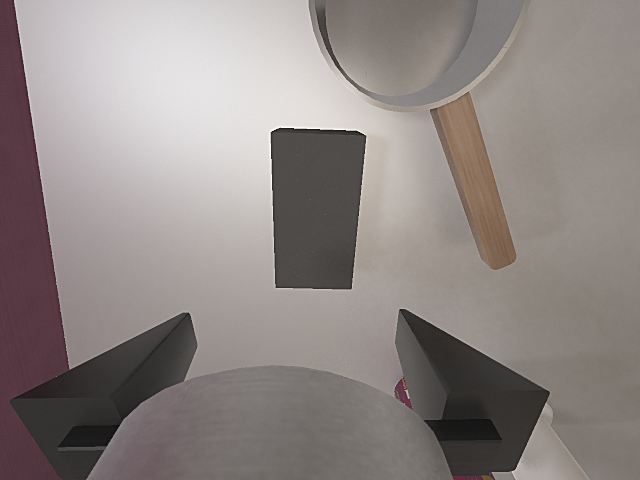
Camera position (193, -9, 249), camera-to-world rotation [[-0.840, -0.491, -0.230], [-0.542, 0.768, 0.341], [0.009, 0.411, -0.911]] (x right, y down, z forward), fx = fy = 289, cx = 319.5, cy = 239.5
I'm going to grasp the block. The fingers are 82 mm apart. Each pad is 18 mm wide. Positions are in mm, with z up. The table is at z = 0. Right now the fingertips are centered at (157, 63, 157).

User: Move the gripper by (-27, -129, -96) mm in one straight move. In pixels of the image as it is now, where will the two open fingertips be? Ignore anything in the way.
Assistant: (391, 83) and (533, 82)

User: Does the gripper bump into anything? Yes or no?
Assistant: No

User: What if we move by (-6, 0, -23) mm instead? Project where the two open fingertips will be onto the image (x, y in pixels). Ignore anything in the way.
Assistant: (223, 301) and (394, 298)

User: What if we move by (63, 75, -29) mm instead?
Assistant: (49, 335) and (202, 332)
